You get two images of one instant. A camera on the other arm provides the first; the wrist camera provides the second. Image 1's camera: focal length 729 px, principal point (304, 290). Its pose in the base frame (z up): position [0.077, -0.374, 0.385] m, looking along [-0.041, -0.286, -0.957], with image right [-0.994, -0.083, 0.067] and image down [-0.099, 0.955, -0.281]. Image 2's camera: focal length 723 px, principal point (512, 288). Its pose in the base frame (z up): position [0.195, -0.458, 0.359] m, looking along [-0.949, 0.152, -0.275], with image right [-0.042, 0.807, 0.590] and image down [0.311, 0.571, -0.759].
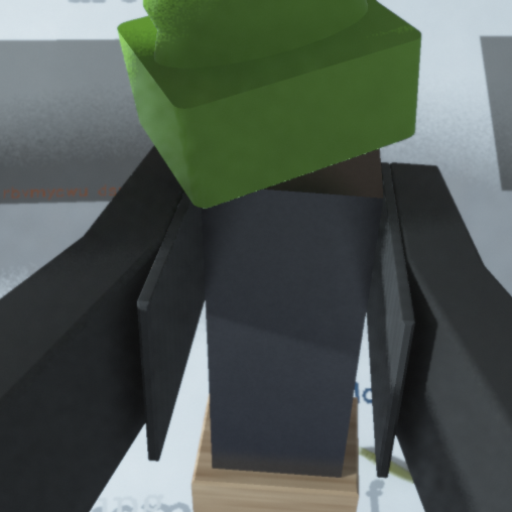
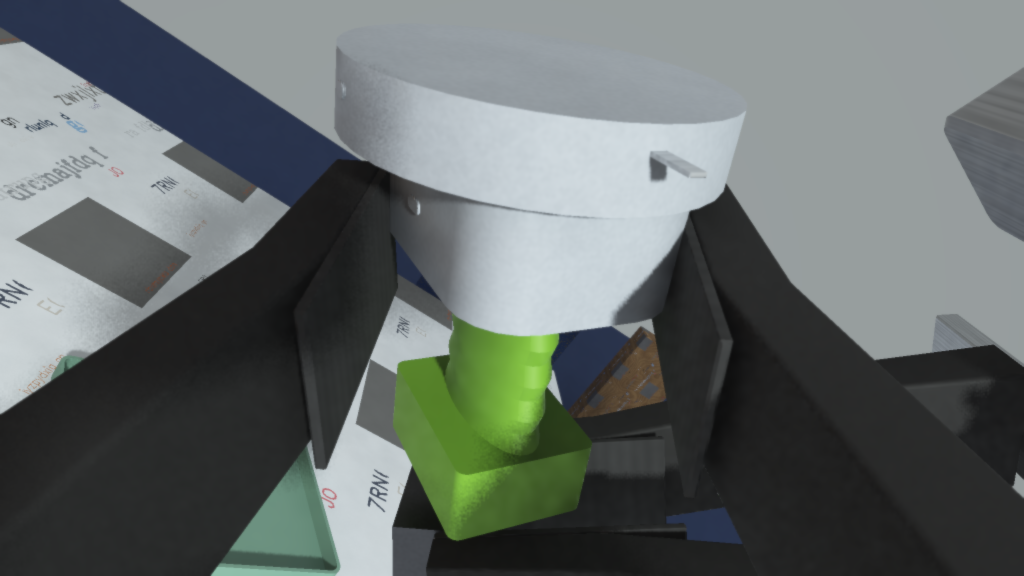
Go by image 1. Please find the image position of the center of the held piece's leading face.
(273, 127)
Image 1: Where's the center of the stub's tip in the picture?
(295, 158)
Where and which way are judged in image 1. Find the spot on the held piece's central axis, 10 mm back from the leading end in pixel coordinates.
(267, 59)
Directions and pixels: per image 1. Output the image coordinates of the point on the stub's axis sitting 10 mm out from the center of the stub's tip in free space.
(299, 96)
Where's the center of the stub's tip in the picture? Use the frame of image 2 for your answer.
(454, 486)
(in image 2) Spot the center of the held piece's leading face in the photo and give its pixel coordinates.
(480, 463)
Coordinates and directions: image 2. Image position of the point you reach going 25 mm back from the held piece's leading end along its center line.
(498, 348)
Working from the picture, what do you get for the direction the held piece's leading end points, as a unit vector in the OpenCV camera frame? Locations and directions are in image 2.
[-0.14, 0.88, 0.45]
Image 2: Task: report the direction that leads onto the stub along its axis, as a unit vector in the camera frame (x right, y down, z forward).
[-0.05, 0.93, 0.36]
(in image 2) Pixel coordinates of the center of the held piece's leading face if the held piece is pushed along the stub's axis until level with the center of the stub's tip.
(479, 498)
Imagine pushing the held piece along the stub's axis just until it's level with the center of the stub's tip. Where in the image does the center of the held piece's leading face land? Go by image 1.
(272, 174)
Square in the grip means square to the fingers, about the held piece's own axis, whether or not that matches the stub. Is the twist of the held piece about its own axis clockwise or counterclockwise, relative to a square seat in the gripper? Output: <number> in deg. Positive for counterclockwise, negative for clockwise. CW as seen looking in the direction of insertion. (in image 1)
29
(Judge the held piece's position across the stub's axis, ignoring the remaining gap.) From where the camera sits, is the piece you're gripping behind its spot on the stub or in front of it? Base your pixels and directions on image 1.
In front
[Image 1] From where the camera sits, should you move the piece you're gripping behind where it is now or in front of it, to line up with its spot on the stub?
Behind
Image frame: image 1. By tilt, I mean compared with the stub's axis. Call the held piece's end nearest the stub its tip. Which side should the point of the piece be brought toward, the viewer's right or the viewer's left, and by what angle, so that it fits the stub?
The viewer's left, 6°
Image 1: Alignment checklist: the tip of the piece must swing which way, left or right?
left
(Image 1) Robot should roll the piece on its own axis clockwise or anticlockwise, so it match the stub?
clockwise
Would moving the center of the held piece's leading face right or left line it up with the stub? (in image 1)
Right
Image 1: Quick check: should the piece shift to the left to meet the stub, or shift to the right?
It should shift to the right.
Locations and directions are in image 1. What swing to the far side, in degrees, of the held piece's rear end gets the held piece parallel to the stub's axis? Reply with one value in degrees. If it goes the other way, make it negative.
5
